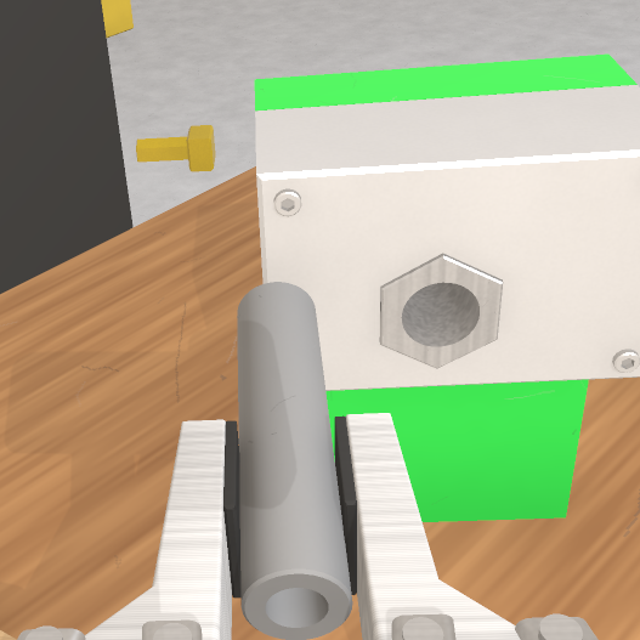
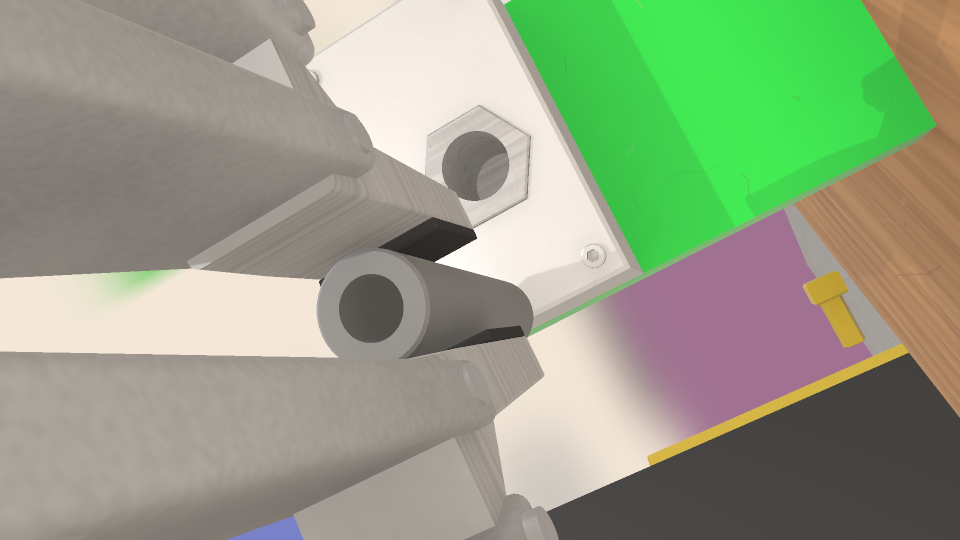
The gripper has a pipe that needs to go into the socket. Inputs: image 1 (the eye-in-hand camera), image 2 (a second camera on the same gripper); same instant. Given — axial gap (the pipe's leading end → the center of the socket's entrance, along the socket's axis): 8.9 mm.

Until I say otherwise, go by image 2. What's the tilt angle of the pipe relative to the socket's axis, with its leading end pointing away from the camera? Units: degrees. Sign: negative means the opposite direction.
1

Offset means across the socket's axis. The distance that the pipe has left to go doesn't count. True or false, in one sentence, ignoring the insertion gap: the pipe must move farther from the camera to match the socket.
True, it must move farther from the camera.

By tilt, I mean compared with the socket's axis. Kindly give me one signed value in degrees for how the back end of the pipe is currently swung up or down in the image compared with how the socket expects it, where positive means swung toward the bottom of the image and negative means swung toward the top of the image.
-2°

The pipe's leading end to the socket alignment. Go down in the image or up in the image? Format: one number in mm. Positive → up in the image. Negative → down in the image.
29

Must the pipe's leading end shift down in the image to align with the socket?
No
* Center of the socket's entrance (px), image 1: (440, 315)
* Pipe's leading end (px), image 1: (276, 314)
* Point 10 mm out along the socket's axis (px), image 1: (449, 344)
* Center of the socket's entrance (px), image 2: (475, 165)
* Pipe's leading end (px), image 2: (497, 317)
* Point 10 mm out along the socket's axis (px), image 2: (461, 157)
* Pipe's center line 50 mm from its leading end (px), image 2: (415, 311)
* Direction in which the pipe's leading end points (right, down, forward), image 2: [0.26, 0.06, 0.96]
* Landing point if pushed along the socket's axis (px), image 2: (508, 316)
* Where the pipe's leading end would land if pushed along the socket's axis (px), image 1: (275, 289)

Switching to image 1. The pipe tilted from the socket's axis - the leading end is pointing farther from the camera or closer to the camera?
Closer
